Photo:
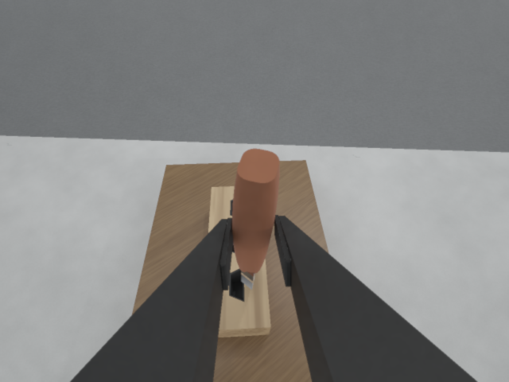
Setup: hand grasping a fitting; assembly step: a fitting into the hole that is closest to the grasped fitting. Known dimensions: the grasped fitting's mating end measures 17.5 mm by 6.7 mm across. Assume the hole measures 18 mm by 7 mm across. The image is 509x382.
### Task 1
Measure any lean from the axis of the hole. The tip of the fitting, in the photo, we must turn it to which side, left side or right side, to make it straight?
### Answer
right
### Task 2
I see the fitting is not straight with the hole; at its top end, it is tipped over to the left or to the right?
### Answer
It is tipped to the right.
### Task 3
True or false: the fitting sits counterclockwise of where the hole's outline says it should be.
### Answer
False.
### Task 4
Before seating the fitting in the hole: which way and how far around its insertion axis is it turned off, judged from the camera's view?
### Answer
clockwise 17°
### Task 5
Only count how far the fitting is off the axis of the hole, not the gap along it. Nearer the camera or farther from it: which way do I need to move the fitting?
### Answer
Nearer the camera.
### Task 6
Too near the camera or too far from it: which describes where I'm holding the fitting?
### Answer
Too far from it.
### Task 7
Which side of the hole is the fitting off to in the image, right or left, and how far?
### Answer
Right, 8.0 mm
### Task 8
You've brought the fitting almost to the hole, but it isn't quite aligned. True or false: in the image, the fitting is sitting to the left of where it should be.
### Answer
False
